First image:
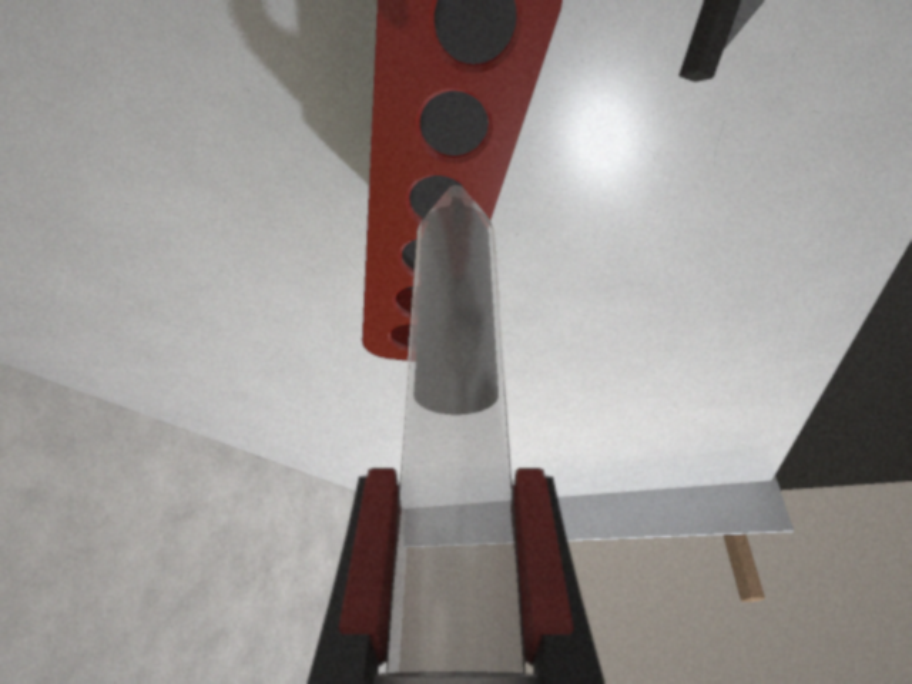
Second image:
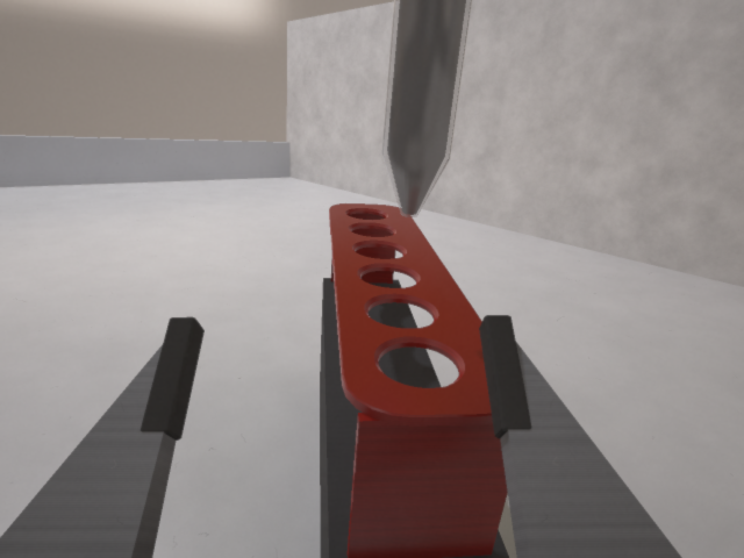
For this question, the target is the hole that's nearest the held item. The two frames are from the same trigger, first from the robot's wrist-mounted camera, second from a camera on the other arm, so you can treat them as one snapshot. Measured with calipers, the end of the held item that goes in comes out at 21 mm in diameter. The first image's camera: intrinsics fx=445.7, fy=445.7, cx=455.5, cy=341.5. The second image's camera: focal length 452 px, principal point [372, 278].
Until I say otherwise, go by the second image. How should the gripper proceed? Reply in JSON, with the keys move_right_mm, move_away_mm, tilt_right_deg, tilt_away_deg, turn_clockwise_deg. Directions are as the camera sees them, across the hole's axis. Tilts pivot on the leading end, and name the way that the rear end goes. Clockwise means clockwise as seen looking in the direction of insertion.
{"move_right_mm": 0.8, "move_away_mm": 0.0, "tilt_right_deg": 0, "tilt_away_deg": 0, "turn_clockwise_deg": 0}
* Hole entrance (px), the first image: [454, 128]
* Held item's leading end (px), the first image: [456, 192]
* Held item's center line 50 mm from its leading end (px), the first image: [456, 328]
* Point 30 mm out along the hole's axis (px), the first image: [453, 183]
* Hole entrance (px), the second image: [401, 309]
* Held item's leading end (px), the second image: [409, 215]
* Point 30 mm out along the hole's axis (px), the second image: [410, 228]
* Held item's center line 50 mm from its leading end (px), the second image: [428, 41]
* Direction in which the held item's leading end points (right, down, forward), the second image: [-0.07, 0.92, 0.39]
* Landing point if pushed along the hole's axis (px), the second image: [398, 309]
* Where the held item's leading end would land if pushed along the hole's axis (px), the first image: [456, 129]
